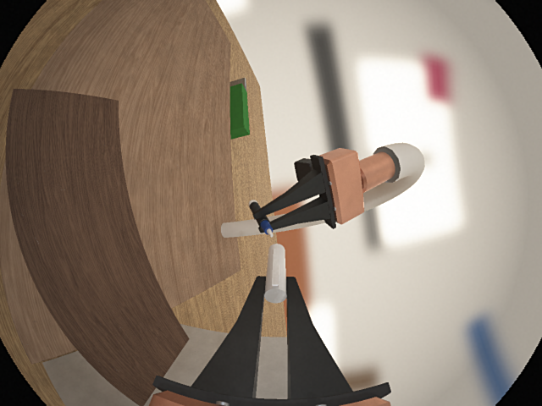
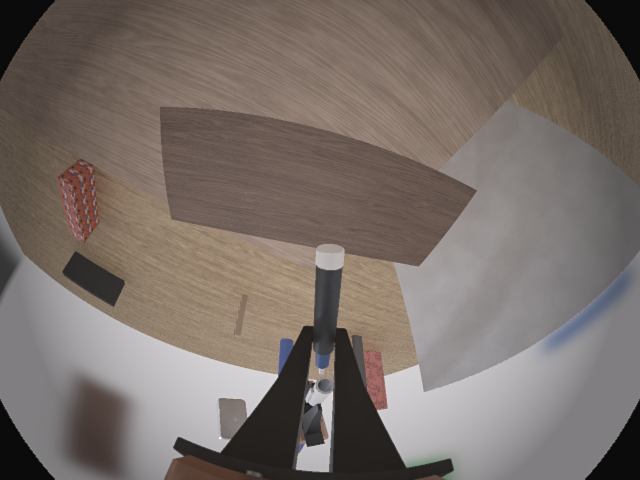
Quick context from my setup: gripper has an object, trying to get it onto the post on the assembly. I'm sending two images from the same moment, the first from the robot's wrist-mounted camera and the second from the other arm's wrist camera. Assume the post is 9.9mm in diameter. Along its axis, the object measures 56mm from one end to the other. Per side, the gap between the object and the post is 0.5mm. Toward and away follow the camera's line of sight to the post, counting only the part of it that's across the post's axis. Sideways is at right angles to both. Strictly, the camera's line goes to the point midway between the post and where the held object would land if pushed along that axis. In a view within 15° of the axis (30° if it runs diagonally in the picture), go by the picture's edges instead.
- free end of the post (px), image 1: (271, 235)
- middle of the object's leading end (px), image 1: (276, 250)
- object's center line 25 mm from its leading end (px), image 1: (276, 267)
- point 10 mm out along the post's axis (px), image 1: (274, 241)
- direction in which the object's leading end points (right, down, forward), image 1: [0.04, -0.33, 0.94]
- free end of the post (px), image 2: (321, 372)
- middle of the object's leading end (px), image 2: (325, 385)
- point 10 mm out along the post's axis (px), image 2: (320, 380)
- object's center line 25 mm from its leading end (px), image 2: (320, 392)
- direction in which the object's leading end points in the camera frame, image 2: [0.14, -0.79, -0.59]
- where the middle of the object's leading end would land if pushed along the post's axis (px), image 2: (326, 370)
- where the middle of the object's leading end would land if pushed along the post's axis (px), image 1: (270, 239)
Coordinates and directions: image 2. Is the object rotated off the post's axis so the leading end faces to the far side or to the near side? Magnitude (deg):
18° to the near side
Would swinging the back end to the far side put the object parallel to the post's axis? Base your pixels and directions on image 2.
no
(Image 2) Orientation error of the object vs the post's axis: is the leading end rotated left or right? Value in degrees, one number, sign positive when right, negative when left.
7
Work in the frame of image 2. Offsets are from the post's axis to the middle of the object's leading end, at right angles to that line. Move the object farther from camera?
No
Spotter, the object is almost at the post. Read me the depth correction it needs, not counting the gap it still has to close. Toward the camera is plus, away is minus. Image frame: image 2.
+2.6 mm
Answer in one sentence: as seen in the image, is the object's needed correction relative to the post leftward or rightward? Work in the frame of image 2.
Its needed correction is leftward.
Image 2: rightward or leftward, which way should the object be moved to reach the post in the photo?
leftward
